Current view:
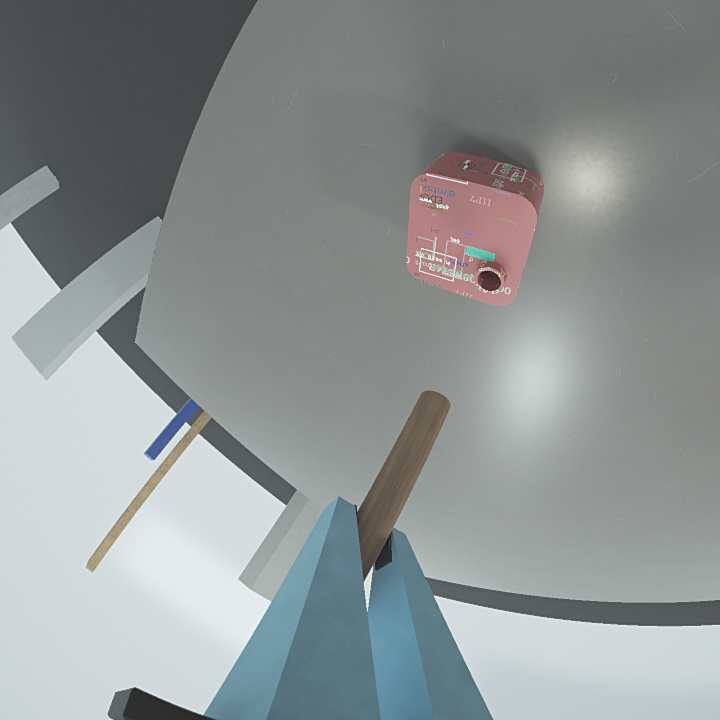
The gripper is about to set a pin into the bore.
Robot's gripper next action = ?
It's lined up and straight, so guide it straight in.
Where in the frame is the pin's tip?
(435, 401)
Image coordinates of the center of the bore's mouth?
(489, 280)
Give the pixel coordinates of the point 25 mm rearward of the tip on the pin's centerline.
(408, 455)
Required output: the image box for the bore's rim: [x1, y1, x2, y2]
[477, 270, 500, 291]
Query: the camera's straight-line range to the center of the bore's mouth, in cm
20.4 cm
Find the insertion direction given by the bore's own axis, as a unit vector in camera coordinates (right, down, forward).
[0.46, -0.67, 0.58]
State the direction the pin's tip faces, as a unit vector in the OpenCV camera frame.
[0.46, -0.67, 0.58]
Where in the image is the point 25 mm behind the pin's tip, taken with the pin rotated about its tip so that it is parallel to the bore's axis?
(408, 455)
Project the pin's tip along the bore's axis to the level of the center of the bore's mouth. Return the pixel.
(488, 281)
